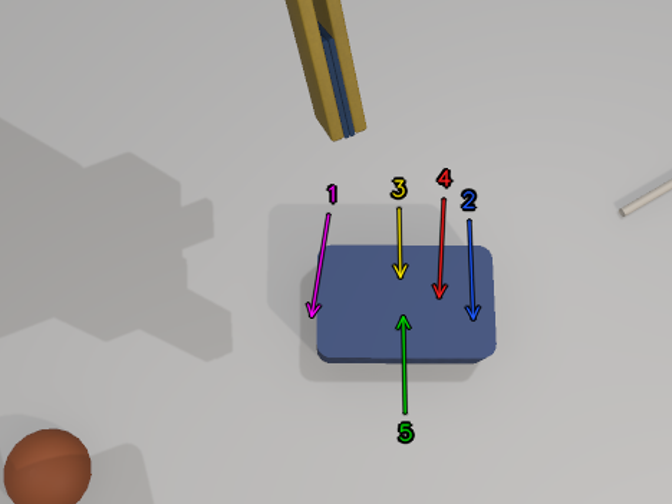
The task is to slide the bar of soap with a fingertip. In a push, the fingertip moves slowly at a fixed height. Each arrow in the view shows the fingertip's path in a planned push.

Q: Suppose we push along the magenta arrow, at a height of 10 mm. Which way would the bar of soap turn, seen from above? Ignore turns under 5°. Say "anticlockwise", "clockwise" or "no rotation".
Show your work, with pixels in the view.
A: The push goes from (328, 214) to (311, 316).
In the view, it goes mostly down.
The center of mass is at (402, 305).
The push's line passes left of the center of mass.
Pushing down, left of the center of mass, turns it counterclockwise.
Answer: anticlockwise
